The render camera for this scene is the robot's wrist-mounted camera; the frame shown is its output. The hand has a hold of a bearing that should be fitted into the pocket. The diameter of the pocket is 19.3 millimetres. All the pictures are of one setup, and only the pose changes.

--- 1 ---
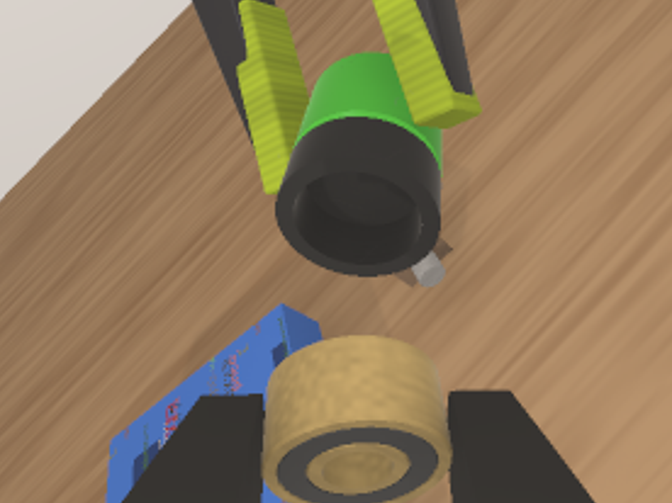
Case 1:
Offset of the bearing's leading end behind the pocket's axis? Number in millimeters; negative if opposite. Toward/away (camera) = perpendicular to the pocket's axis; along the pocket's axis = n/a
-1.0
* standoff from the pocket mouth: 25.5 mm

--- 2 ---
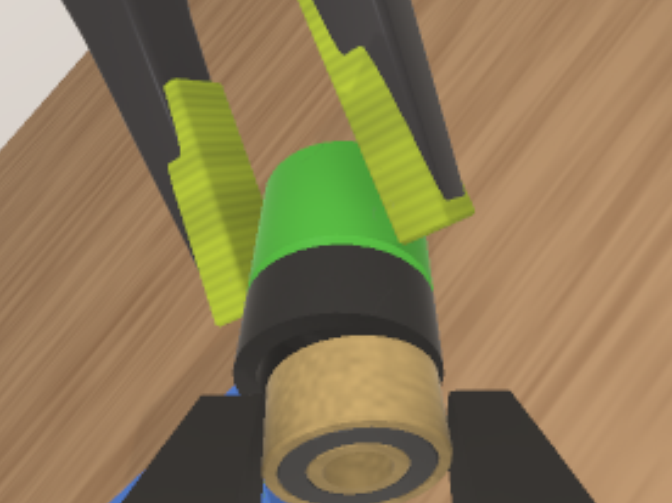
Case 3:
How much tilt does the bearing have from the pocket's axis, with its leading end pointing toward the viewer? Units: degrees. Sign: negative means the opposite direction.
0
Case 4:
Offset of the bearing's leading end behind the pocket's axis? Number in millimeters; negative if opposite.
-3.2
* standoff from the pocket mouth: 3.0 mm

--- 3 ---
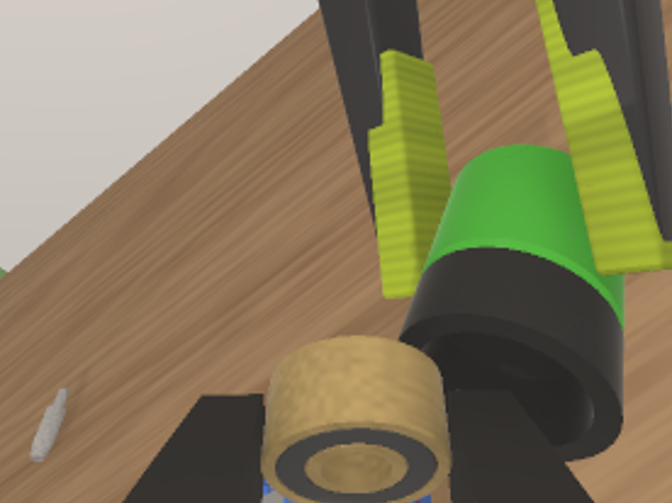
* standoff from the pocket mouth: 5.2 mm

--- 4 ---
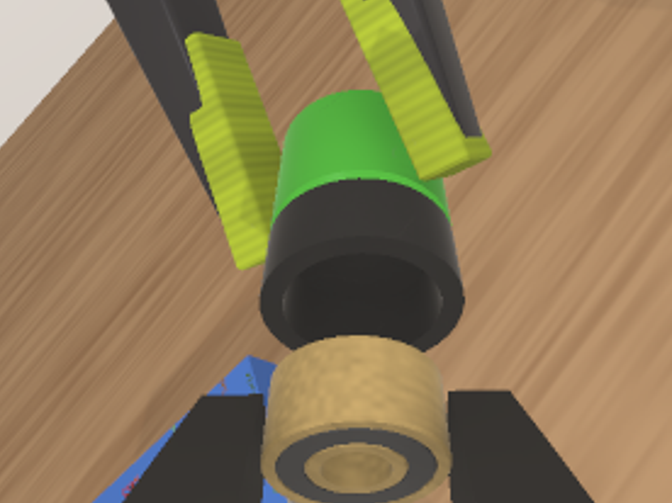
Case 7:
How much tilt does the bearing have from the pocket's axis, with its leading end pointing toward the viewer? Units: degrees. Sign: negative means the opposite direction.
0
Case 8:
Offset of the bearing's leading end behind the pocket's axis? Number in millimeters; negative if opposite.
+2.3
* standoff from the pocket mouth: 8.5 mm
